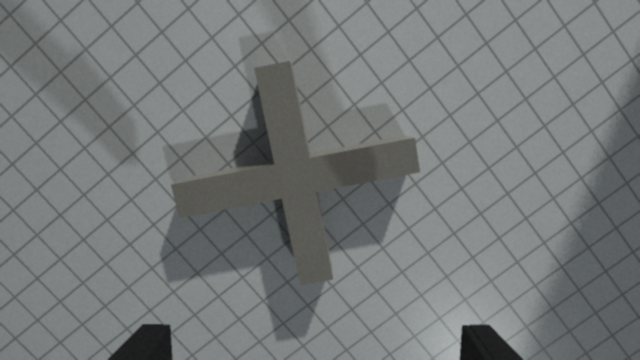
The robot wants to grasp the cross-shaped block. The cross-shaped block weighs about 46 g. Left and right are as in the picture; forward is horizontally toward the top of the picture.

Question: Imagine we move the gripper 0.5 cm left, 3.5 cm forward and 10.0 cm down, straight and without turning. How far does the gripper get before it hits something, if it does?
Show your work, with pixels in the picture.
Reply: Path of the gripper's tip: (316, 353) to (307, 179)
Height above the table: 7.5 cm to -2.5 cm
After 6.0 cm, a finger hits the cross-shaped block at (206, 212).
Answer: About 6.0 cm
